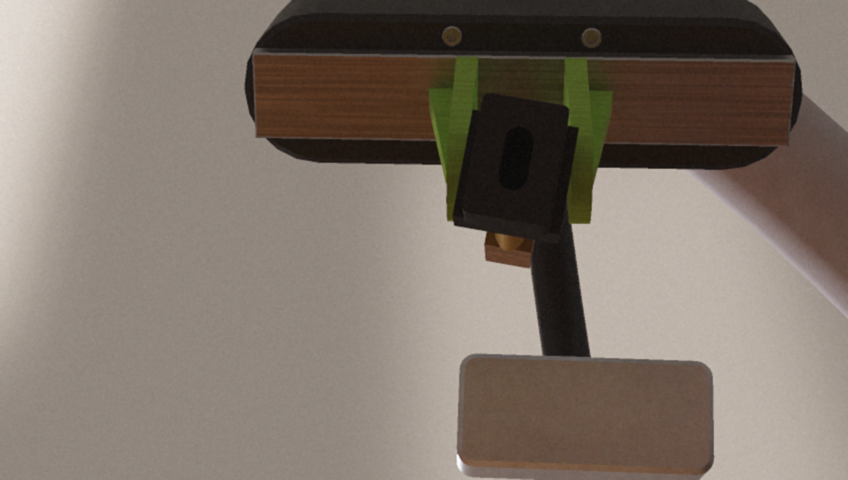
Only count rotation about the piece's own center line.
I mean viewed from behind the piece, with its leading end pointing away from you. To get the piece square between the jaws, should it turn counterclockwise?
no
